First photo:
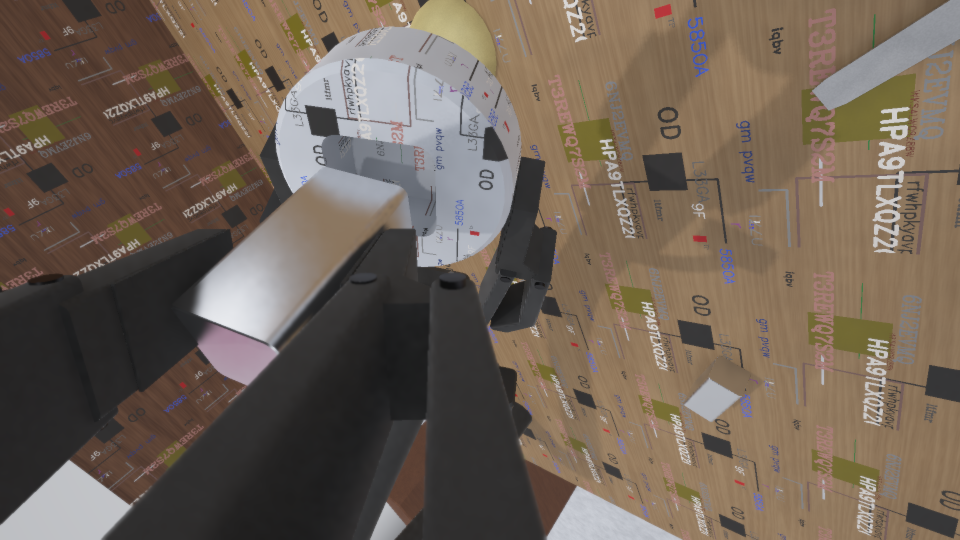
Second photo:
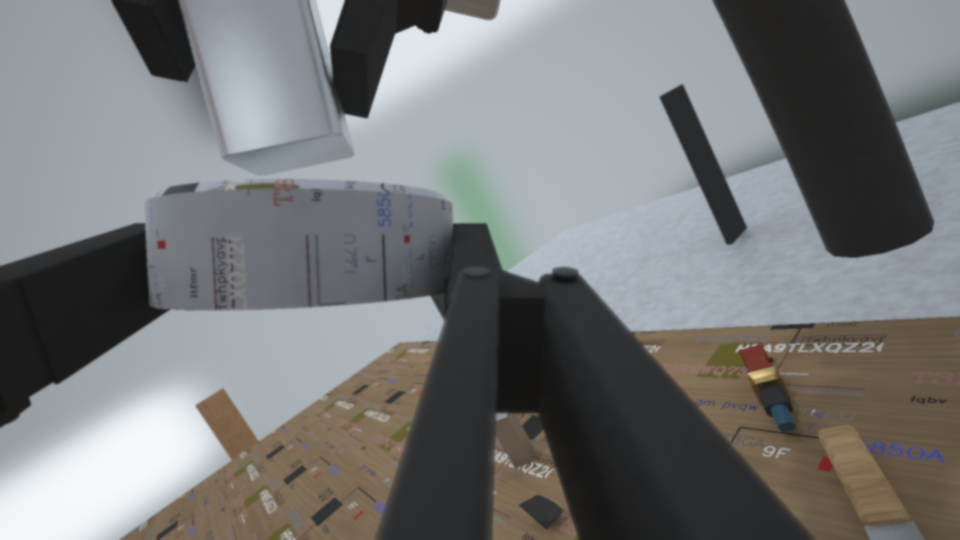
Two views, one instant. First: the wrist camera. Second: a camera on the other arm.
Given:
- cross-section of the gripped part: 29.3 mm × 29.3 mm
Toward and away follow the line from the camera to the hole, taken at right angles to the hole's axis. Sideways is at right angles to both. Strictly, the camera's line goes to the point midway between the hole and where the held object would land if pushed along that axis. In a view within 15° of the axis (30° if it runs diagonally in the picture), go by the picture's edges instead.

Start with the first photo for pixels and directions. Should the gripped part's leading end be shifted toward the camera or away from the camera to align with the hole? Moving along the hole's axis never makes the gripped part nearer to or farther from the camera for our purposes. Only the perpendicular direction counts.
Toward
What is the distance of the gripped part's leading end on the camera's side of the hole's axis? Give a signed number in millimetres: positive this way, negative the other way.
-1.3
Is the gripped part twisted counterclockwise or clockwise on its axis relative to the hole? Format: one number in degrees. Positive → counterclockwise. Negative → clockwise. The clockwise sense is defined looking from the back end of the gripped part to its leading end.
2
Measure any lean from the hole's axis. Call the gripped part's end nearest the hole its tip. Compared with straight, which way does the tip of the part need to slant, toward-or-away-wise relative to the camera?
Away from the camera
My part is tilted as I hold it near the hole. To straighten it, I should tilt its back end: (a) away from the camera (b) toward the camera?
b
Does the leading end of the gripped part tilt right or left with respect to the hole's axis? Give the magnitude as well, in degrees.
10° right
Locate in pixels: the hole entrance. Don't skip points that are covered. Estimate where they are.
[381, 189]
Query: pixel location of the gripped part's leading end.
[370, 214]
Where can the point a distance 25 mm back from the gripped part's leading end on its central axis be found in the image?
[322, 269]
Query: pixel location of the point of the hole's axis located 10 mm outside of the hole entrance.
[371, 208]
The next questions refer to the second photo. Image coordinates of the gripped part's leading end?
[296, 157]
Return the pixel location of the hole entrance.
[299, 199]
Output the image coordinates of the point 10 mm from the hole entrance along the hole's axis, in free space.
[298, 162]
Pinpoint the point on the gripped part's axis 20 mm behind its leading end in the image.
[276, 83]
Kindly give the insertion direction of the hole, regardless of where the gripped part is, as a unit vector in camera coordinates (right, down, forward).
[0.03, 1.00, 0.04]
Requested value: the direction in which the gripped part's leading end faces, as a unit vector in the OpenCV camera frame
[0.23, 0.97, 0.08]
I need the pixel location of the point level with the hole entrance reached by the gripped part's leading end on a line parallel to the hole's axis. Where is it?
[297, 198]
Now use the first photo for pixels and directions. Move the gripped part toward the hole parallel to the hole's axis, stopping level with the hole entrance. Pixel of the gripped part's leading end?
[381, 193]
